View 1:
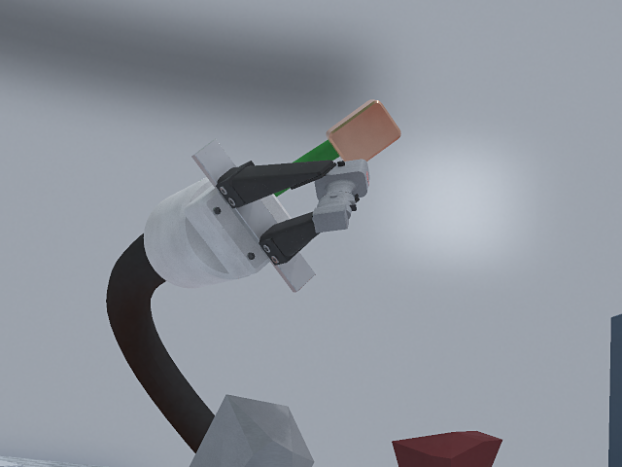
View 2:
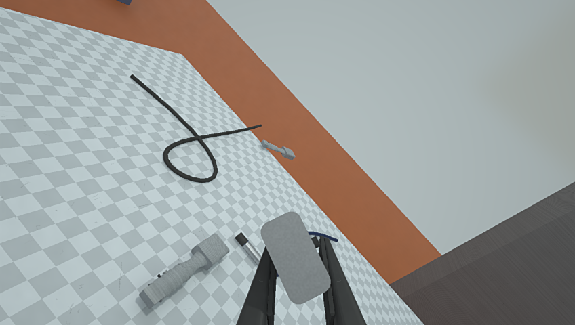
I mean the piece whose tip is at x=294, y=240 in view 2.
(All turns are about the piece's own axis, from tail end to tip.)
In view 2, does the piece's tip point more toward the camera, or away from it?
Away

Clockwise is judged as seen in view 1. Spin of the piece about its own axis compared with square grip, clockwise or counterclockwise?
Clockwise
